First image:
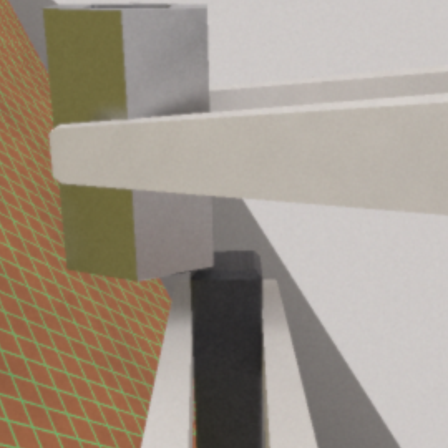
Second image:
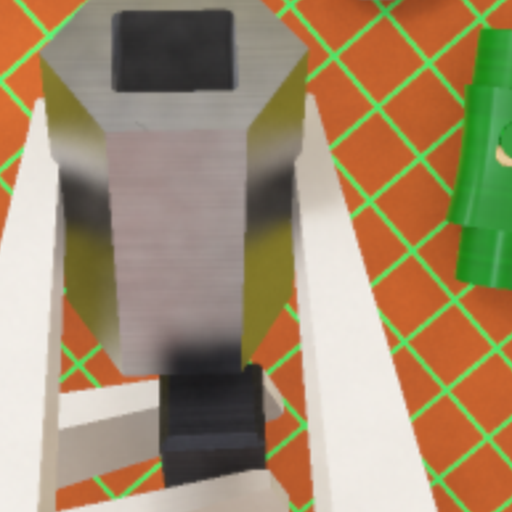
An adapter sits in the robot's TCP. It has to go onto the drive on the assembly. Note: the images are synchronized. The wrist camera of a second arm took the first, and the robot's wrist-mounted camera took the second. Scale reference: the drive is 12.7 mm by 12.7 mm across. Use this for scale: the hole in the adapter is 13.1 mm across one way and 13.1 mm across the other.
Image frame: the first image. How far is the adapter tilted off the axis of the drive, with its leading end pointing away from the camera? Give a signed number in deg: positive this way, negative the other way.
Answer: -3

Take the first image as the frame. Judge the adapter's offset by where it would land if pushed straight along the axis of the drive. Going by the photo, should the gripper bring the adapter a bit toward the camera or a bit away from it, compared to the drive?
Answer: A bit away from the camera, 2.8 mm.

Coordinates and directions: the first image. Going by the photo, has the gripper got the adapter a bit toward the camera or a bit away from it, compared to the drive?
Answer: A bit toward the camera, 2.8 mm.
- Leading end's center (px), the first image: (143,257)
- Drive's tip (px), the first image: (226,260)
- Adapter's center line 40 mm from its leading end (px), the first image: (129,8)
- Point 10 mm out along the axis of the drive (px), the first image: (225,205)
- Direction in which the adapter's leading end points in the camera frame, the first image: [0.00, 0.91, 0.43]
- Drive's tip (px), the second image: (210,399)
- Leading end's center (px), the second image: (180,298)
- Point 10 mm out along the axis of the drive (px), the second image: (206,348)
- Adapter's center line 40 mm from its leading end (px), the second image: (174,52)
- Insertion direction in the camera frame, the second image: [0.04, 0.65, 0.76]
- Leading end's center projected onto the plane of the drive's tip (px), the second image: (181,308)
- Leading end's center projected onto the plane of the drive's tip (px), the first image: (143,267)

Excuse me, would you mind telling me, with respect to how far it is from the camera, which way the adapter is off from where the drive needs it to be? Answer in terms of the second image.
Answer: Too far from the camera

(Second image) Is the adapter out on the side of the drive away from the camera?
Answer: Yes
